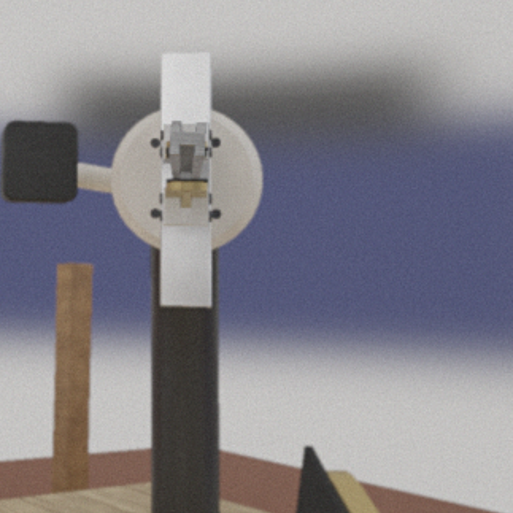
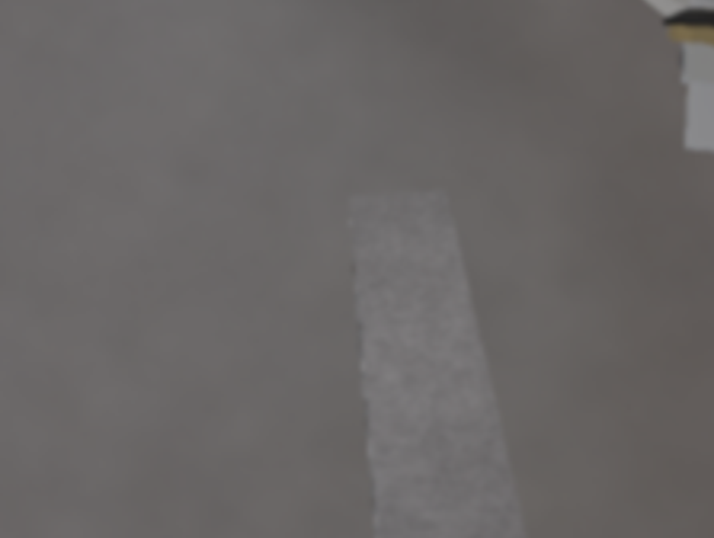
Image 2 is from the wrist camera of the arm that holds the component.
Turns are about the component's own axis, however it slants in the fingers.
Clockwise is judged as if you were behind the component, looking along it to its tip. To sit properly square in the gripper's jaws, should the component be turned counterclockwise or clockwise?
clockwise
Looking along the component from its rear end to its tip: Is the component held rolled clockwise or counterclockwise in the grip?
counterclockwise
